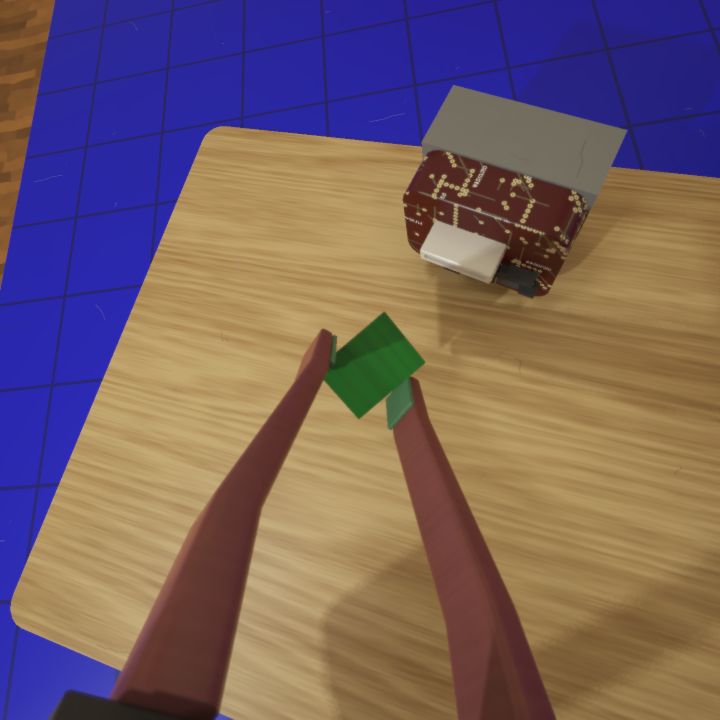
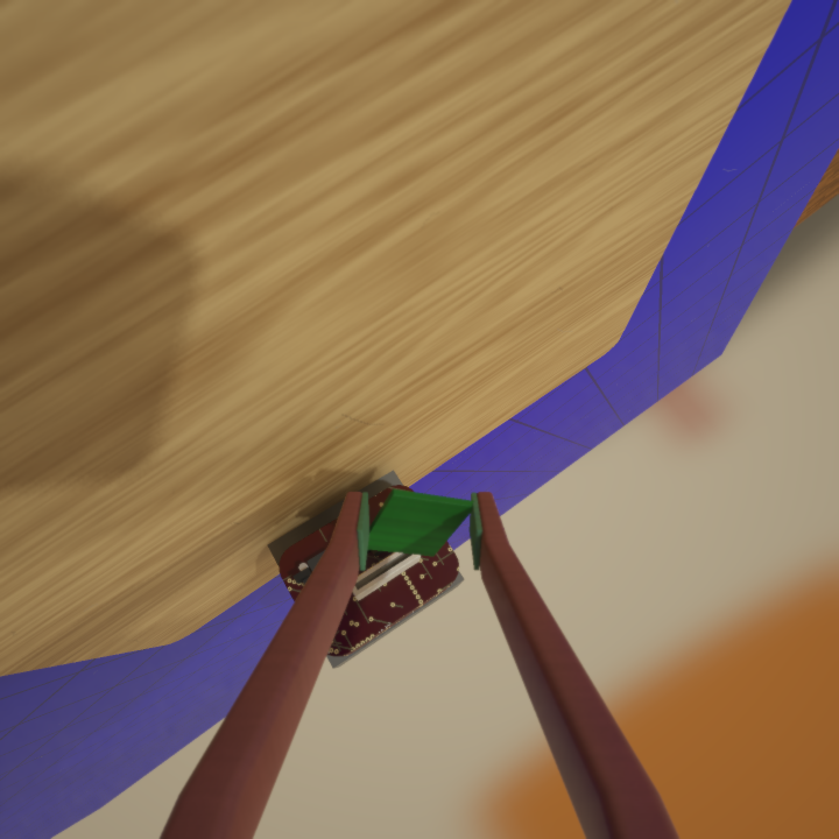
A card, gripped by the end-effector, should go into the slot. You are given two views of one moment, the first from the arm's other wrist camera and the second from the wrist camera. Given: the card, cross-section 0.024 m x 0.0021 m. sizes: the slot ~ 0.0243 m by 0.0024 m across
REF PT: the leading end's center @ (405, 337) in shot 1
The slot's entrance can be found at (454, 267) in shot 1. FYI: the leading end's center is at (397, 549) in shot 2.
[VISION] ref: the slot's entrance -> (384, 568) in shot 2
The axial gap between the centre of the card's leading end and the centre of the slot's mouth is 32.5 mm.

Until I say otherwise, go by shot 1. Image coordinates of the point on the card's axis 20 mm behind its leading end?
(362, 373)

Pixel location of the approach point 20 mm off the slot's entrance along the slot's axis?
(431, 313)

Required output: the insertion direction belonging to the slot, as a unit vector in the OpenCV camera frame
[0.46, -0.87, 0.19]

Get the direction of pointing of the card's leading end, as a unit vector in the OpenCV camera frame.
[0.76, -0.65, 0.00]

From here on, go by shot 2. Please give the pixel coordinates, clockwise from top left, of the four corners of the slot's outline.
(354, 584), (411, 547), (414, 553), (357, 590)

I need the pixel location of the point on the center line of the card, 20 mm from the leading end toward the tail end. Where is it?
(419, 519)

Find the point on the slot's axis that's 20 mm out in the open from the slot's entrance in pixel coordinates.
(384, 559)

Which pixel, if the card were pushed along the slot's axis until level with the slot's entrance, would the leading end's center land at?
(396, 565)

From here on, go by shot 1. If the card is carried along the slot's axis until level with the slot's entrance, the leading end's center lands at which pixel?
(444, 261)

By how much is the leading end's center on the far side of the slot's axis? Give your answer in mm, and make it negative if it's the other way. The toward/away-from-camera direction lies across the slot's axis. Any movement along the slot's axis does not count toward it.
0

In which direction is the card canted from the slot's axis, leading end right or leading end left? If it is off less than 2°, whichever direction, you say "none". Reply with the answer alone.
right

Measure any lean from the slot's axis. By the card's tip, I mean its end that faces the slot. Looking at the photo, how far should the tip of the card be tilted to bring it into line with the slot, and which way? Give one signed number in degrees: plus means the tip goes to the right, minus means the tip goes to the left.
-23°

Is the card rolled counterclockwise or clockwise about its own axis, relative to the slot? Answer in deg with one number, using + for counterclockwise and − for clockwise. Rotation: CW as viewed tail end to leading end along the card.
-33

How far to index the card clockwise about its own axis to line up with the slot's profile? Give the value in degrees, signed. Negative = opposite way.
-33

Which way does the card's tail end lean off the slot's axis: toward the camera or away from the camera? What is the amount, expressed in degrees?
away, 9°

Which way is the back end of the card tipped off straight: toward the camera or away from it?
The back end is tipped away from the camera.
